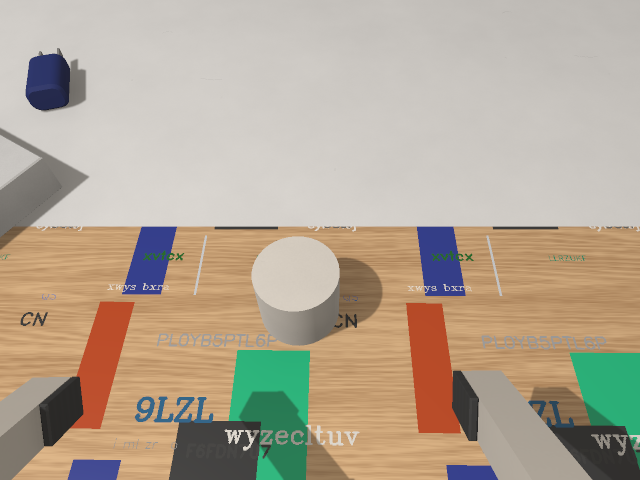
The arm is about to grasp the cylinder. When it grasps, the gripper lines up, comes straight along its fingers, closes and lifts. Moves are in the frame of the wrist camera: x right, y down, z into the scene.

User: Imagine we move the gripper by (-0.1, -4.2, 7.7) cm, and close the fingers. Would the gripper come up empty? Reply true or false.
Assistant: true

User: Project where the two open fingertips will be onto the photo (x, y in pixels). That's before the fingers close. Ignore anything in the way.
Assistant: (165, 245) and (402, 240)

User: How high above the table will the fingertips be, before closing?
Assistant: 3.8 cm

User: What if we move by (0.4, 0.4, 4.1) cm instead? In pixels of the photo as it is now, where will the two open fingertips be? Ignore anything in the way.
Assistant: (146, 371) and (431, 366)

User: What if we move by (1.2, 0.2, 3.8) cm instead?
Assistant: (167, 365) and (457, 361)

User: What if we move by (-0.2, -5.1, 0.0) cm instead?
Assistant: (75, 215) and (445, 208)

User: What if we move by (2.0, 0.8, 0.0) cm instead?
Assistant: (152, 421) and (523, 416)
